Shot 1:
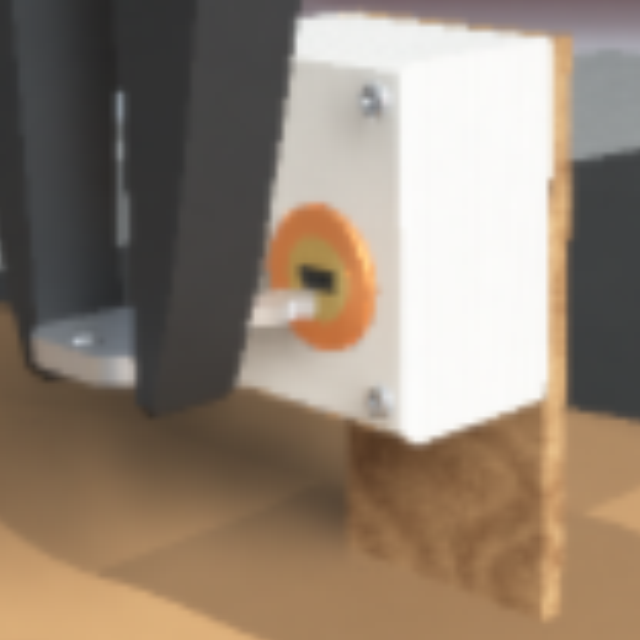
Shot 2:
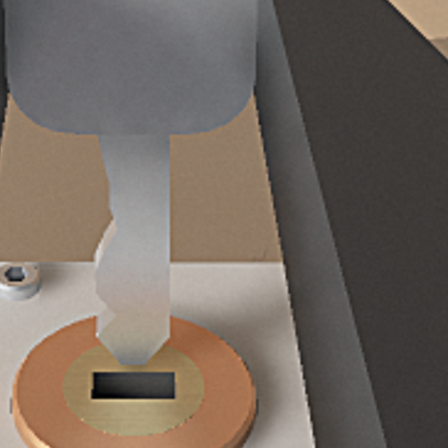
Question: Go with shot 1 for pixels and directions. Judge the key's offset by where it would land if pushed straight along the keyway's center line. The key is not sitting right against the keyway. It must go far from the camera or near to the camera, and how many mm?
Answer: Near to the camera, by 0.9 mm.
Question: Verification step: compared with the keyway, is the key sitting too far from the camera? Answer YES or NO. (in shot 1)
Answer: YES
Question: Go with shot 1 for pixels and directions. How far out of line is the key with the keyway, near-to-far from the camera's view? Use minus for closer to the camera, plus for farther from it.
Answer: +0.9 mm
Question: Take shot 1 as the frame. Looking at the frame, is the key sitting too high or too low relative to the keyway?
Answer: Too low
